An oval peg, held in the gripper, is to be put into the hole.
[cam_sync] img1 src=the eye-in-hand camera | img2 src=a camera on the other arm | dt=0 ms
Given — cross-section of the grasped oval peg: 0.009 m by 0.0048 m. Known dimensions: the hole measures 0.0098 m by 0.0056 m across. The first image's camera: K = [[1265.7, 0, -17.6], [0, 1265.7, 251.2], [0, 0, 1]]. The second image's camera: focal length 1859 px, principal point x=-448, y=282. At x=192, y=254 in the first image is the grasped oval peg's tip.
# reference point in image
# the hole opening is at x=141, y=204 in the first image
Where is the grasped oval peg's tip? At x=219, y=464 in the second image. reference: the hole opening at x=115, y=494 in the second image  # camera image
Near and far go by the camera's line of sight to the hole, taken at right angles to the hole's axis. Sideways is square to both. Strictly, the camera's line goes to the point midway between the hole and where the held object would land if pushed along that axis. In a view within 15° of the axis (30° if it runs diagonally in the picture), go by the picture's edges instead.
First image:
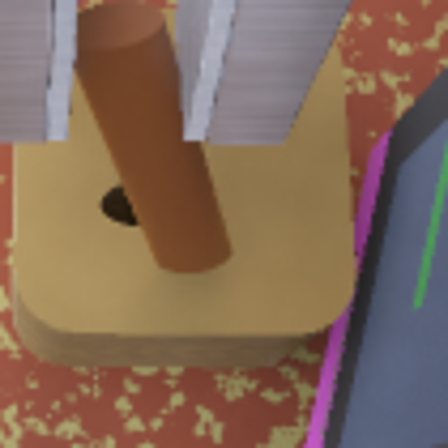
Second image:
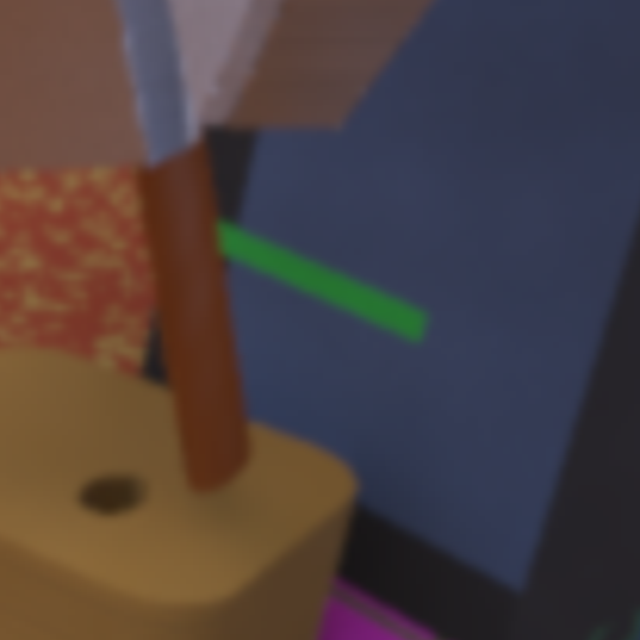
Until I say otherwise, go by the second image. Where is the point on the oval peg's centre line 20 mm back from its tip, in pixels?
x=190, y=286

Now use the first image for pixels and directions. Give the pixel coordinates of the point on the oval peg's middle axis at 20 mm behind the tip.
x=163, y=171

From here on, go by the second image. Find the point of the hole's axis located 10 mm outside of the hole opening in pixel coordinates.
x=133, y=401

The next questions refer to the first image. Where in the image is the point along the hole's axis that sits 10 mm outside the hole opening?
x=151, y=179

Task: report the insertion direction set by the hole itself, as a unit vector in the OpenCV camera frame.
[0.01, 0.24, 0.97]

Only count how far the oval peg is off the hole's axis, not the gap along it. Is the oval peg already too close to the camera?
Yes

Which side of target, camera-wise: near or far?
Near.

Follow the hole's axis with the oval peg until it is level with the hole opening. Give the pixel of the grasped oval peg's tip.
x=187, y=263

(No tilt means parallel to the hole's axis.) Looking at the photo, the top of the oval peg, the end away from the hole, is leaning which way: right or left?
left

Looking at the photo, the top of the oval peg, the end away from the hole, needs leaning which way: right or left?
right

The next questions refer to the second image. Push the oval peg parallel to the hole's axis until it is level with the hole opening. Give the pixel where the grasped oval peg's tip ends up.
x=210, y=504

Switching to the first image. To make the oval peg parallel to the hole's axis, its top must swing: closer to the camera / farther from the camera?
closer

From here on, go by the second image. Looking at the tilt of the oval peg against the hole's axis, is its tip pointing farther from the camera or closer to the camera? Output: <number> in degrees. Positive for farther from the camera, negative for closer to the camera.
11.5

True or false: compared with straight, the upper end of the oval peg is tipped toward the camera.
True

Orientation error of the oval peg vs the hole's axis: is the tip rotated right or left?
right

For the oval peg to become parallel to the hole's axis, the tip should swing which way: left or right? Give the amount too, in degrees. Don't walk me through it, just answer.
16.8 degrees left
